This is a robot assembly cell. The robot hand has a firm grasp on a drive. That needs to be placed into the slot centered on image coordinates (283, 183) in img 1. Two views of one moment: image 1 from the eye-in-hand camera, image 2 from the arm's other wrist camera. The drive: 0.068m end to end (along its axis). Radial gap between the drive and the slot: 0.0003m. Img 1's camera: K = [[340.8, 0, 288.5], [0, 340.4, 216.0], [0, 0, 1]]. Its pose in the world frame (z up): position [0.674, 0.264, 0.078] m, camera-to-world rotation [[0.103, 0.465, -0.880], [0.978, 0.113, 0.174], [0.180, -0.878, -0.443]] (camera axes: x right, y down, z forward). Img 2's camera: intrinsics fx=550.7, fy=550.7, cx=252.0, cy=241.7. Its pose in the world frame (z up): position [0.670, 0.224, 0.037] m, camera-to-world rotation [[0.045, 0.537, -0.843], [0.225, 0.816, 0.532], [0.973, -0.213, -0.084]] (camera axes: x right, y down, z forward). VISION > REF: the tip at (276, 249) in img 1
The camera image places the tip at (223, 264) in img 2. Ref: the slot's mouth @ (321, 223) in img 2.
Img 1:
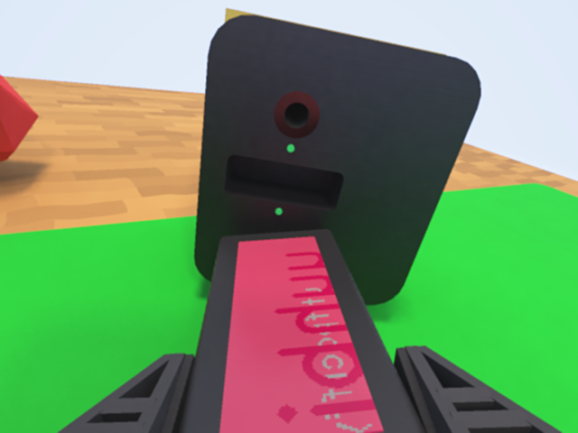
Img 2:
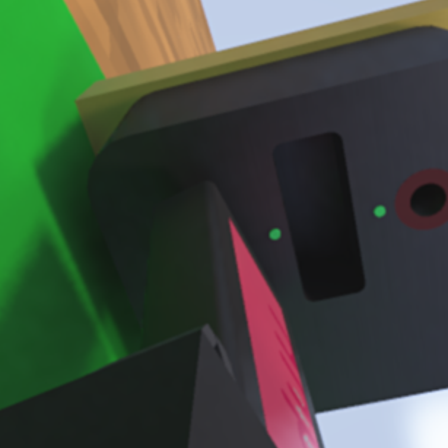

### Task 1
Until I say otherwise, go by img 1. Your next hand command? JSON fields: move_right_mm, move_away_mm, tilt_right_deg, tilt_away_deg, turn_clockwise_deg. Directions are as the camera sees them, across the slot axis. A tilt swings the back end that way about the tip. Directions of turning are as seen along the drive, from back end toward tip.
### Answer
{"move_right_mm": 1.8, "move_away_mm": -19.3, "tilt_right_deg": -4, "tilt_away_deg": 4, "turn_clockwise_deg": 12}
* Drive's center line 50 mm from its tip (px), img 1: (293, 388)
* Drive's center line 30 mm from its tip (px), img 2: (239, 381)
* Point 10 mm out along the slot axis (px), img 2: (329, 248)
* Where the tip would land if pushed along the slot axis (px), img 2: (224, 250)
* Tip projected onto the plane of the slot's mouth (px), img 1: (277, 240)
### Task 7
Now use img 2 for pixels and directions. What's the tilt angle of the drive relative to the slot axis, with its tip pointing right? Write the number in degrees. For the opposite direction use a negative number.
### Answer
-5
